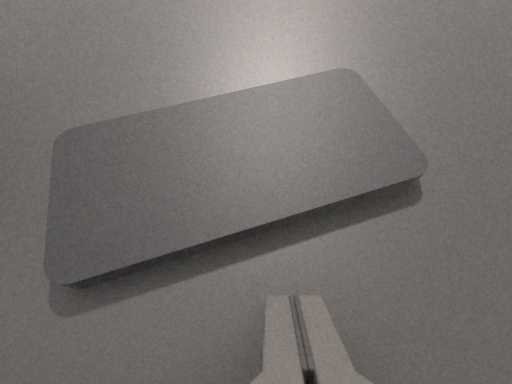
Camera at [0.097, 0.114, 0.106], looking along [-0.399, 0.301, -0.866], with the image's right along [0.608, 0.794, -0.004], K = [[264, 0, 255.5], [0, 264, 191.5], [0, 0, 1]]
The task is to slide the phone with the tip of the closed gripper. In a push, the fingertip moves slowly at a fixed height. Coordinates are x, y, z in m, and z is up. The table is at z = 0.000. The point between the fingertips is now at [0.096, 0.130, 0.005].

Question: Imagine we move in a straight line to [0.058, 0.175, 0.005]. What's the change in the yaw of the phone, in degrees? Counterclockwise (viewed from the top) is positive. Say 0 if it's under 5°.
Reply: 17

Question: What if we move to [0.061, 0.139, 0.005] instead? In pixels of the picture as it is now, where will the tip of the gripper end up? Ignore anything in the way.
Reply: [252, 221]
